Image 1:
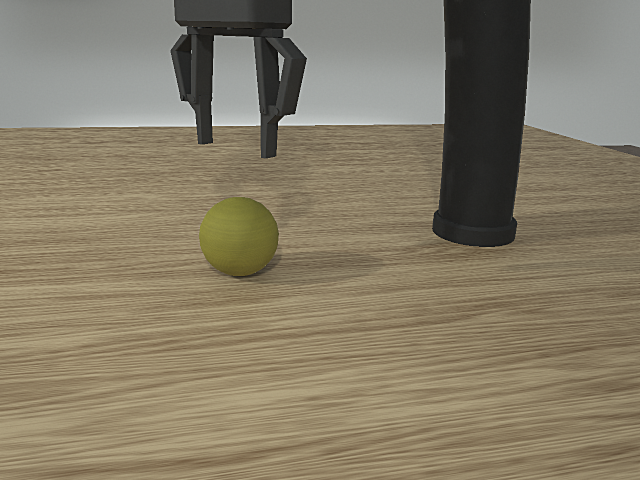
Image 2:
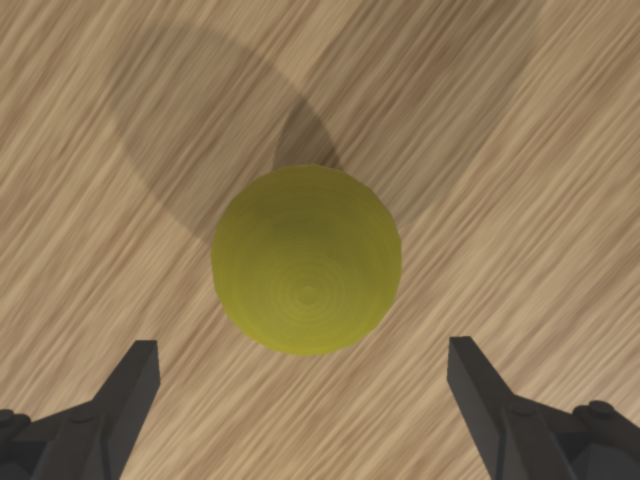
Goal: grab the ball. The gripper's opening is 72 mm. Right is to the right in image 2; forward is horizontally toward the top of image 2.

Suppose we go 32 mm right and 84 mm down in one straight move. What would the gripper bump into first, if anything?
The ball
